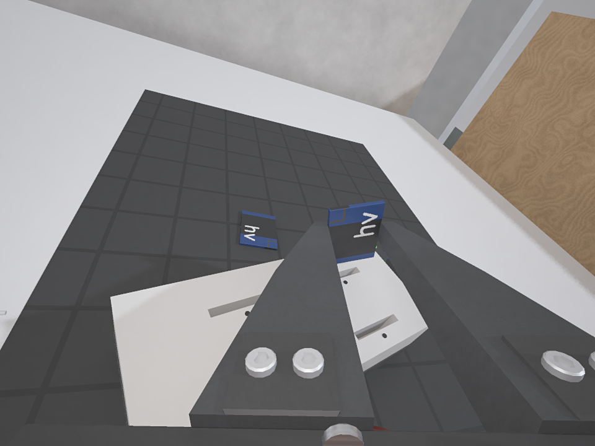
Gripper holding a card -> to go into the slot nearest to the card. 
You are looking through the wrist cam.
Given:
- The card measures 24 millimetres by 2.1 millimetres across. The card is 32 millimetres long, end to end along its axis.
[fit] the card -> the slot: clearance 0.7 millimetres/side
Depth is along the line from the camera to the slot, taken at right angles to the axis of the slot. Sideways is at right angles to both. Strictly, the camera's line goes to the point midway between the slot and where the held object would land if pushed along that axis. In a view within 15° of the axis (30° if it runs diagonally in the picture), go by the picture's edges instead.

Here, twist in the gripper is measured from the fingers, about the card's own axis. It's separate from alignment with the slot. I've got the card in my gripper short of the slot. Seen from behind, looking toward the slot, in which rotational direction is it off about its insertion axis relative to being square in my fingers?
Counter-clockwise

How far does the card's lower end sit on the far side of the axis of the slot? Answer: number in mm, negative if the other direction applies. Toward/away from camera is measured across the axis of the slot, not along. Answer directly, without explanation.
7.0

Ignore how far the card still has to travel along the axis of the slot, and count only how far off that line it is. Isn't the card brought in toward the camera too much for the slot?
No

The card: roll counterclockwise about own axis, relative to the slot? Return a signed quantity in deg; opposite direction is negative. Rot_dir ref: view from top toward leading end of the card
-18

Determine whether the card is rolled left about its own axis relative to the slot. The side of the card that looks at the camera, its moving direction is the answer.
yes

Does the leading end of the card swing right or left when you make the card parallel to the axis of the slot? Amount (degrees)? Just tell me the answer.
17° left

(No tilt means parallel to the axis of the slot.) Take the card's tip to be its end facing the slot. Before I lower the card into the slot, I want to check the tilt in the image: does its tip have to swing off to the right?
No
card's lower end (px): [349, 260]
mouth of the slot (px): [339, 274]
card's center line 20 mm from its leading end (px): [354, 227]
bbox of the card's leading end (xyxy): [324, 254, 373, 266]
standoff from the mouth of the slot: 5.0 mm
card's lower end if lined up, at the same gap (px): [344, 268]
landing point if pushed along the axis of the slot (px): [345, 266]
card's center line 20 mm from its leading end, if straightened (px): [369, 230]
